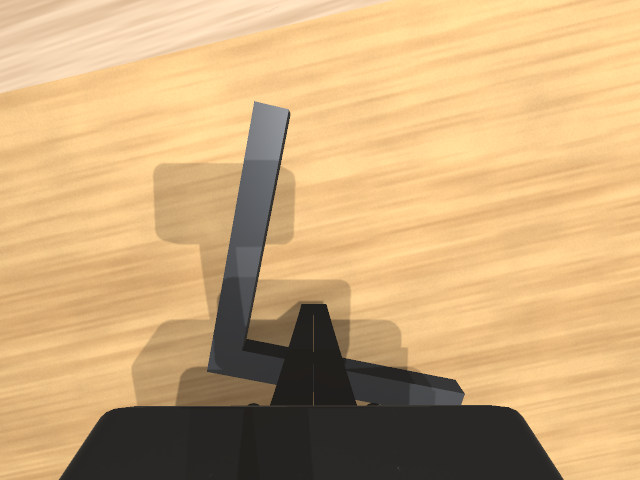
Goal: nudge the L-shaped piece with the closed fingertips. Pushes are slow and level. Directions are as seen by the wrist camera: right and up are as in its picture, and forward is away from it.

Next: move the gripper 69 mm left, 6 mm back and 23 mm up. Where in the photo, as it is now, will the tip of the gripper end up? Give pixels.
(173, 270)

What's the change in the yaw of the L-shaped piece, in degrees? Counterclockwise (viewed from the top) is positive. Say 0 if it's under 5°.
0
